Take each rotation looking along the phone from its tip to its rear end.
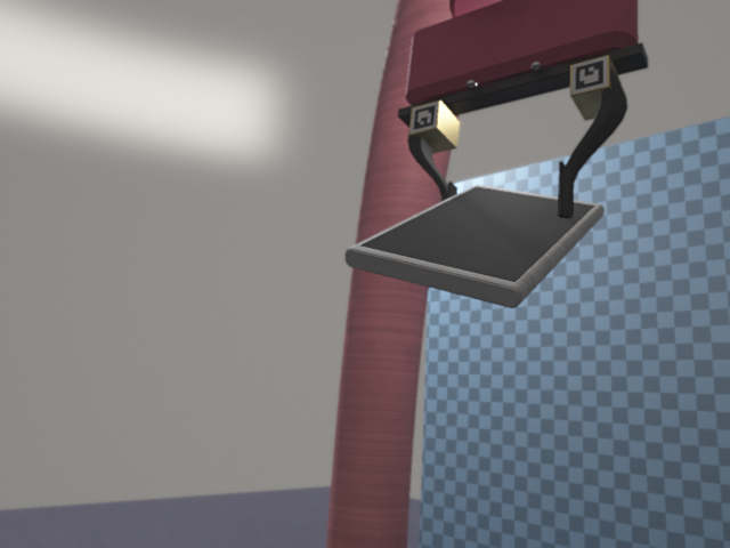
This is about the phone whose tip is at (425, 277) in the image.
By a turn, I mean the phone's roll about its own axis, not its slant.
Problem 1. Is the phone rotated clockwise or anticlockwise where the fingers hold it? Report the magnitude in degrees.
18 degrees clockwise
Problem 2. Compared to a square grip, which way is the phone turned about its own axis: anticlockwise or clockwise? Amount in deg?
18 degrees clockwise
